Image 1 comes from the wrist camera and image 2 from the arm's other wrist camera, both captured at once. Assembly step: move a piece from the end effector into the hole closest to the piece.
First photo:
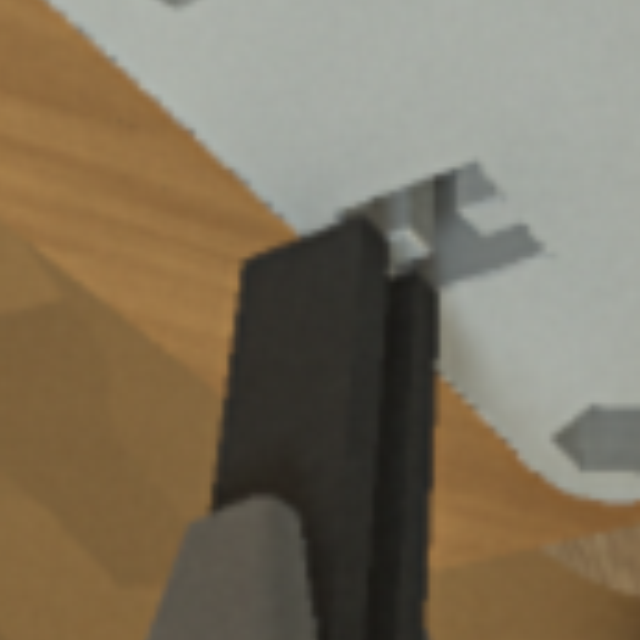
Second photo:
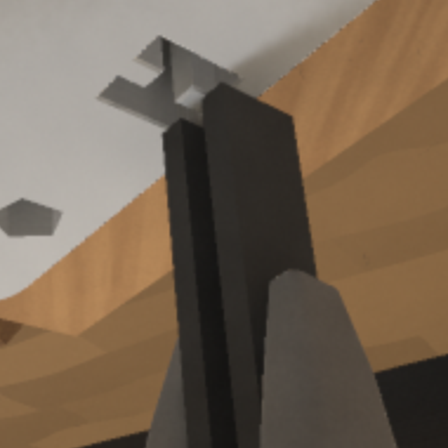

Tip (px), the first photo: [342, 277]
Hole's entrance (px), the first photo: [444, 235]
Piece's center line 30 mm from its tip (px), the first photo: [317, 563]
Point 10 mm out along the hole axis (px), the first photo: [441, 323]
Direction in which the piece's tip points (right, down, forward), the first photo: [0.10, -0.91, 0.39]
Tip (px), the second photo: [227, 125]
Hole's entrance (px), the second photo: [169, 88]
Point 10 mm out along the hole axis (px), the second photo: [174, 148]
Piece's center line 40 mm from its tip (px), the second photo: [257, 381]
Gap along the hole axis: 1 mm
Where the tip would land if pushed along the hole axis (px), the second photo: [226, 118]
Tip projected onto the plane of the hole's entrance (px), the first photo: [343, 266]

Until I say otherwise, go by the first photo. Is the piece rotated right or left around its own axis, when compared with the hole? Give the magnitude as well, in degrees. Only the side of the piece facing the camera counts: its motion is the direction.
0 degrees

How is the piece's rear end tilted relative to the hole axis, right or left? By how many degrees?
0 degrees

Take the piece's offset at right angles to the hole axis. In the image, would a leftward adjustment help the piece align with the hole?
No

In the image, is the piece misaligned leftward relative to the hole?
Yes

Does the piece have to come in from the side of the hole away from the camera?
Yes

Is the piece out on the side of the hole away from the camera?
Yes
